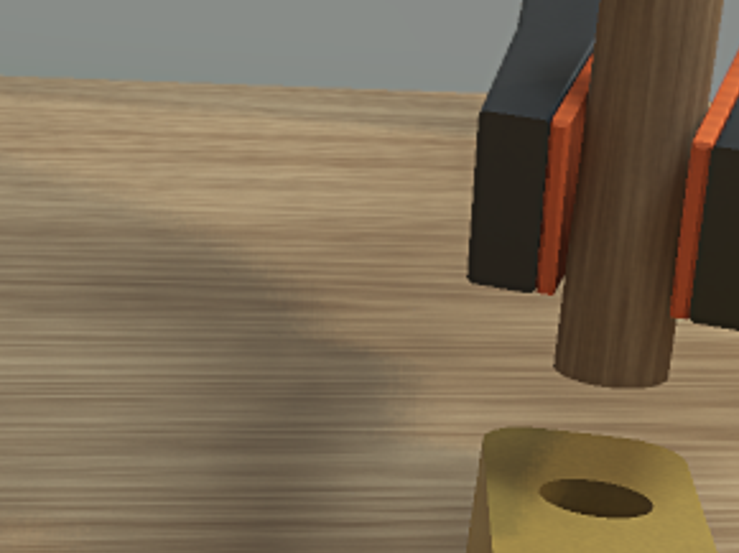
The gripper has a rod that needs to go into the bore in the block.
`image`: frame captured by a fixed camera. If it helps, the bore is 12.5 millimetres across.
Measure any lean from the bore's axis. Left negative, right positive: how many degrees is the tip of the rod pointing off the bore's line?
2°
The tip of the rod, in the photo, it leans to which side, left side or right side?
right
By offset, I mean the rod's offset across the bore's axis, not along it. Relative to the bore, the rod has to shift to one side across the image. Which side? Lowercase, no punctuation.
right
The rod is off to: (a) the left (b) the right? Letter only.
a
